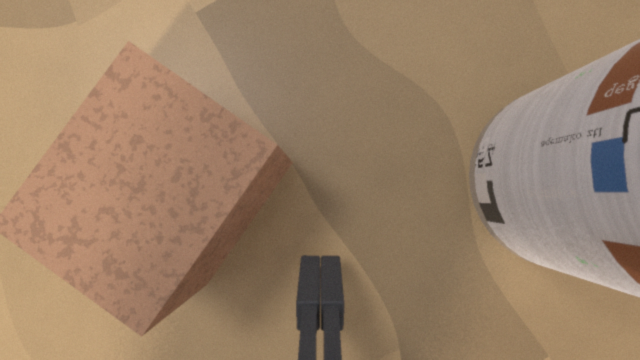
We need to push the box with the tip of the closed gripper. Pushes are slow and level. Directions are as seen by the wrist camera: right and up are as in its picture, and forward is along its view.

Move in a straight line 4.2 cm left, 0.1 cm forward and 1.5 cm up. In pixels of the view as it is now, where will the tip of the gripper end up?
(212, 229)

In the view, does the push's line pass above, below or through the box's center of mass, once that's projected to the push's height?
Below it

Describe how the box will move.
It slides, and turns clockwise by about 15° (seen from above).
